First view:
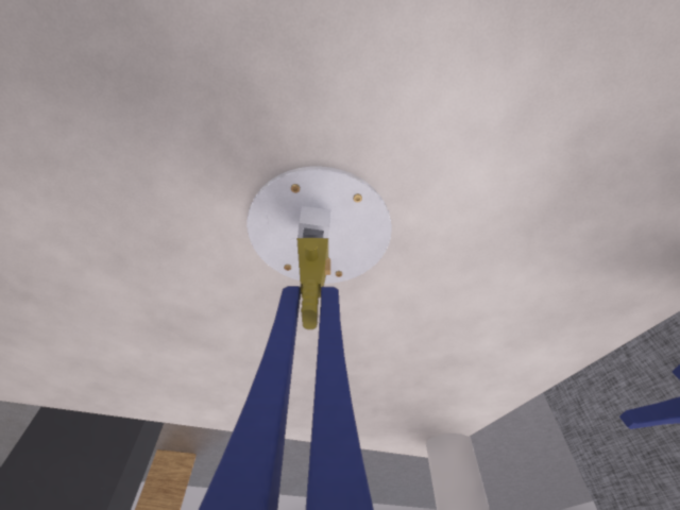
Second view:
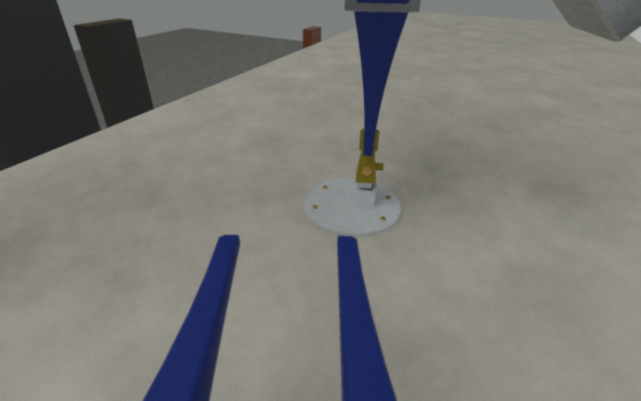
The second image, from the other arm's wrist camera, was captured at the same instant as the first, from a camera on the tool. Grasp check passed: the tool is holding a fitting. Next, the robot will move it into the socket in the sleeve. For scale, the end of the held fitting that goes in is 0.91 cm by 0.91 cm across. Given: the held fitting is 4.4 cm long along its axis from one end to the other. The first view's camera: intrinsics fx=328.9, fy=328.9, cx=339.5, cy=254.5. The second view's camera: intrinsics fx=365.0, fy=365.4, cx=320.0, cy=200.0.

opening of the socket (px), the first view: (312, 237)
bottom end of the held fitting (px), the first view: (313, 242)
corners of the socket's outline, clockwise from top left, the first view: (303, 227), (324, 230), (321, 245), (301, 243)
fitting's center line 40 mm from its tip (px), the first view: (309, 310)
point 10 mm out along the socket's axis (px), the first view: (311, 251)
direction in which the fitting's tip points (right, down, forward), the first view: [-0.02, -0.68, 0.74]
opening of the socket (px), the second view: (366, 186)
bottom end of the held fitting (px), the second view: (365, 184)
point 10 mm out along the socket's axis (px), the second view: (368, 175)
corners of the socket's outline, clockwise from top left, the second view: (361, 182), (374, 184), (372, 191), (359, 189)
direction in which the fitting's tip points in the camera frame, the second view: [0.00, 0.81, 0.58]
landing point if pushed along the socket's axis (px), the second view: (364, 187)
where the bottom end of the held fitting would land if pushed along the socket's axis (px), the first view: (314, 239)
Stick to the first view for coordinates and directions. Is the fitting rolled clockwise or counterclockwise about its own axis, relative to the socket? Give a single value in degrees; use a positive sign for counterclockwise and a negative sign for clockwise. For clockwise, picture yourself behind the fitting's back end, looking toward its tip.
+9.5
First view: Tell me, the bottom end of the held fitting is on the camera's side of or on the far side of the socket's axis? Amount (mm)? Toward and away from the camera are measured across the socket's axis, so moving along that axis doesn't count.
far side, 1.4 mm
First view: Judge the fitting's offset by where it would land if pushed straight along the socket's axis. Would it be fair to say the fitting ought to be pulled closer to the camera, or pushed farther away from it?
pulled
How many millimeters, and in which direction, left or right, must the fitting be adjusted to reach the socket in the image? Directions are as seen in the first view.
0.8 mm, left
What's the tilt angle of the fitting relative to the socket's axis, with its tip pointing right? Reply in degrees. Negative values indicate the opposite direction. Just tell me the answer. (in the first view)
-1.5
